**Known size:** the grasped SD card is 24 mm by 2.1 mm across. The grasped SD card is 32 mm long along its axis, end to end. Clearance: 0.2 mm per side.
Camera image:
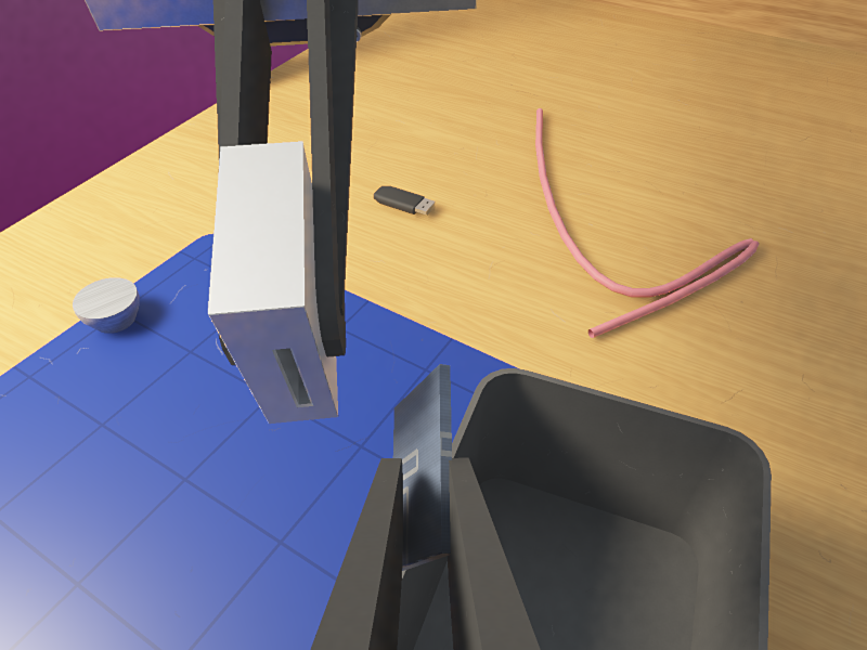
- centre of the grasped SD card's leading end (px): [420, 387]
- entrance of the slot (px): [294, 380]
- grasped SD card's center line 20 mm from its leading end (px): [419, 492]
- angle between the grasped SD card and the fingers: 59.3°
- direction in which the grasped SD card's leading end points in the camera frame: [-0.01, -0.89, 0.46]
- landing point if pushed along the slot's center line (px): [418, 370]
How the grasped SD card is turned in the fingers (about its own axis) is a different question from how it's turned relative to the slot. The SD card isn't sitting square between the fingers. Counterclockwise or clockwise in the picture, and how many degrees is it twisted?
Clockwise, 21.8°
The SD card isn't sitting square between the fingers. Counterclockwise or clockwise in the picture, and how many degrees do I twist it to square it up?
Counterclockwise, 21.8°
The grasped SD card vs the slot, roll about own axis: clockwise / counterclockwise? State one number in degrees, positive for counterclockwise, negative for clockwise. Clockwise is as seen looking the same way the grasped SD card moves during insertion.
-21.8
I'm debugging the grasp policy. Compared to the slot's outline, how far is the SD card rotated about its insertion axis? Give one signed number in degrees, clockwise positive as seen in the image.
21.8°
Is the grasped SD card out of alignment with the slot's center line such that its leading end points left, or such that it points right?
right
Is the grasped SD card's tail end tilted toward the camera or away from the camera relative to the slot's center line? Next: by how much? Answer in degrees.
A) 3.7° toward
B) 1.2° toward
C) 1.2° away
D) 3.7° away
D
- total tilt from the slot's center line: 6.6°
